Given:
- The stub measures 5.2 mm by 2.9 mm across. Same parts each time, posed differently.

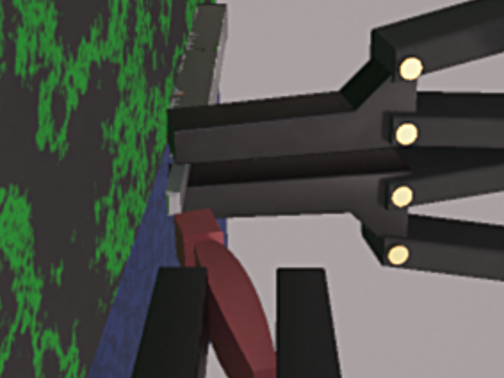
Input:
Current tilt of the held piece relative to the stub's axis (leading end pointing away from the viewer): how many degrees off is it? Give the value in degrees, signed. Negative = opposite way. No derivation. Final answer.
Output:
3
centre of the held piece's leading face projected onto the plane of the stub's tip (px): (197, 205)

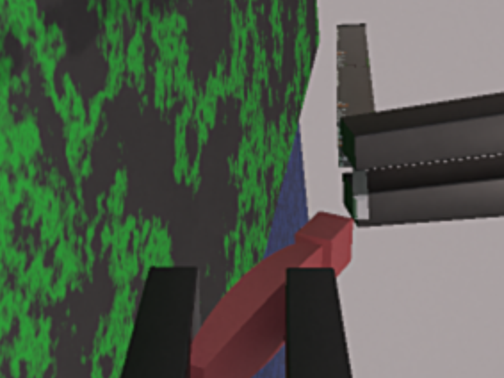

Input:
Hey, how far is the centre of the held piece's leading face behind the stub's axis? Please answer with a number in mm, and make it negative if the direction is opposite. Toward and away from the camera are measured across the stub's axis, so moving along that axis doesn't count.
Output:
0.8

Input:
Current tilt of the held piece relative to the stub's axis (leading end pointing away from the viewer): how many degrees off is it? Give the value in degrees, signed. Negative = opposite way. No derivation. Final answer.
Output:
-2
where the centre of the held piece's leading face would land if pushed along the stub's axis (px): (335, 212)

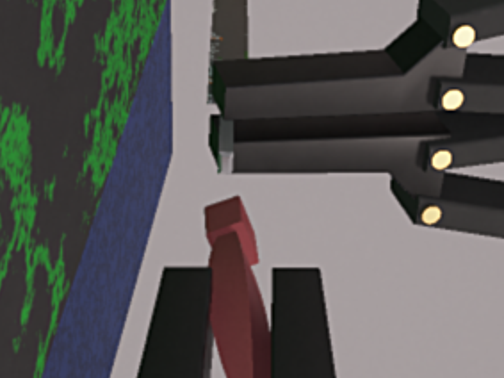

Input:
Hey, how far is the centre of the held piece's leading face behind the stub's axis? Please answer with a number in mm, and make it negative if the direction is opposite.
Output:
3.6

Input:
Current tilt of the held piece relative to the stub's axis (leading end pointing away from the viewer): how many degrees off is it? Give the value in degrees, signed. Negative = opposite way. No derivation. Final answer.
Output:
2
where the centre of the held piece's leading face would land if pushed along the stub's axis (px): (230, 180)

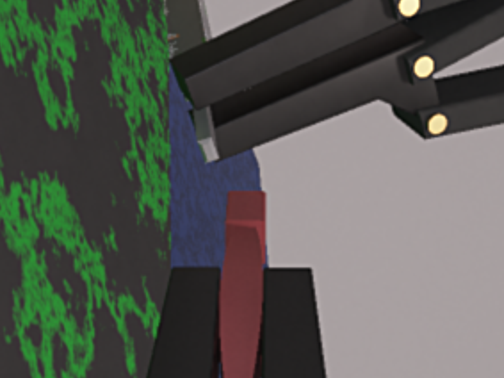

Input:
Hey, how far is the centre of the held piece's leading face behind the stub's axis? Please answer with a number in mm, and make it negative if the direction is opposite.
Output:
5.9

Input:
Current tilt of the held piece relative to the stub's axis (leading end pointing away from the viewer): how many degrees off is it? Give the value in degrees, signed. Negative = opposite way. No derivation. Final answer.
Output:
-1
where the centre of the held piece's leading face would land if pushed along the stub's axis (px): (239, 172)

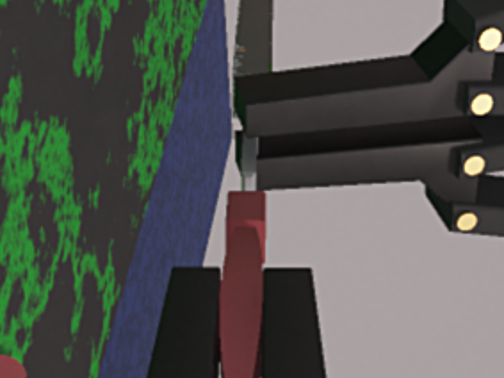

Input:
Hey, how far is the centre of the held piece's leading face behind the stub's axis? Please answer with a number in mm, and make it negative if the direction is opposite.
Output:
0.0

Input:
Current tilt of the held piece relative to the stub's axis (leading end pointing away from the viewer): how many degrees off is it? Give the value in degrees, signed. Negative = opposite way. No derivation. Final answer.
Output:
0
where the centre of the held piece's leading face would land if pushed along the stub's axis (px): (248, 185)

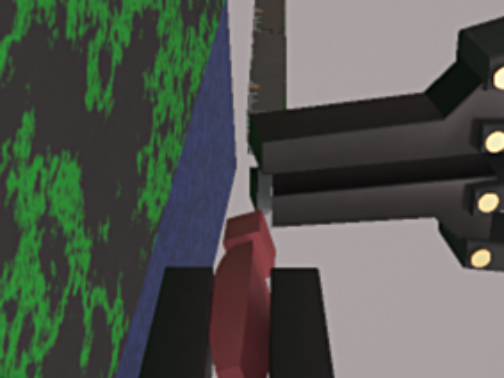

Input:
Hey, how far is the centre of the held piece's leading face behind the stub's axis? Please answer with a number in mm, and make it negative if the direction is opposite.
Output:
-1.5

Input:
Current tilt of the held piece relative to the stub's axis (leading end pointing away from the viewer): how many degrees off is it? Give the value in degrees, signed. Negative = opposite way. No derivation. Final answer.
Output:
7
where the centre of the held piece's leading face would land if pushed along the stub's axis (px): (252, 215)

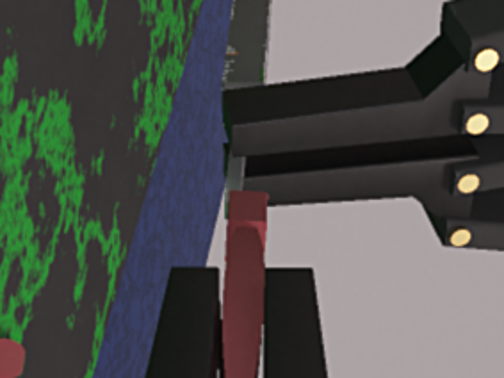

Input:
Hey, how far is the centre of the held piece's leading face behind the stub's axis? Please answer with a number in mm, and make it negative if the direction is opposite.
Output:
-2.3

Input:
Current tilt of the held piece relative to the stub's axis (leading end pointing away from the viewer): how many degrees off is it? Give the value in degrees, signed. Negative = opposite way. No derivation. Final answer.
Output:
5
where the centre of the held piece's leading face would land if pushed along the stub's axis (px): (247, 203)
